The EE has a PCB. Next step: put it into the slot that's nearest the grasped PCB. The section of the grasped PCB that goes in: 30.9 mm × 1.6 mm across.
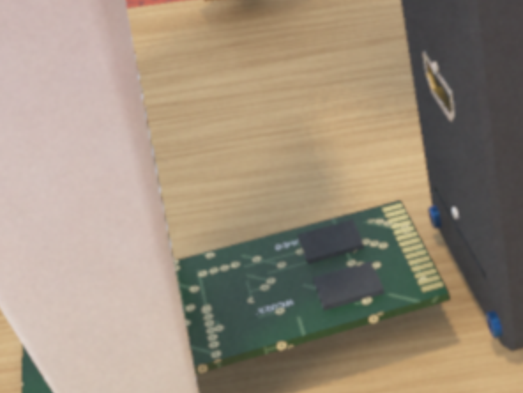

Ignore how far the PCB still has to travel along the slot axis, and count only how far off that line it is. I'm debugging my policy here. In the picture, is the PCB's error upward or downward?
Downward
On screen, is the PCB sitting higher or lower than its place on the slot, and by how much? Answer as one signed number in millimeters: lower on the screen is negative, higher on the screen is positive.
-1.1 mm
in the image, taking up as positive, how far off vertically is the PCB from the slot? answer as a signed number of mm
-1.1 mm
